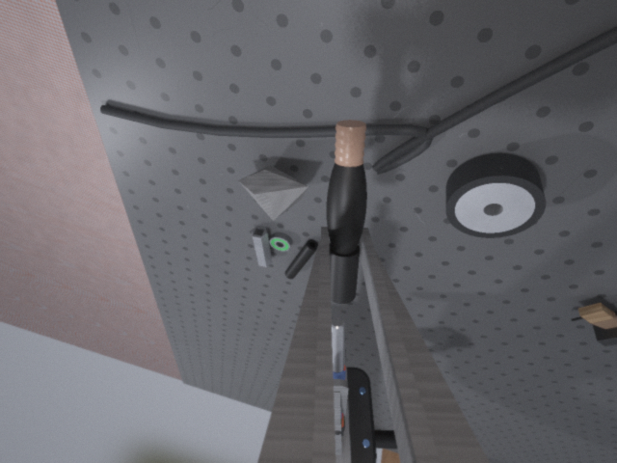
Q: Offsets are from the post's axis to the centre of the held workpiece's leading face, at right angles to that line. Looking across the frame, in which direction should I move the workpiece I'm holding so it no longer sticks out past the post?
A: To the left.
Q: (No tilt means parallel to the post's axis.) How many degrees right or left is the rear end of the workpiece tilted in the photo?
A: 2° right.
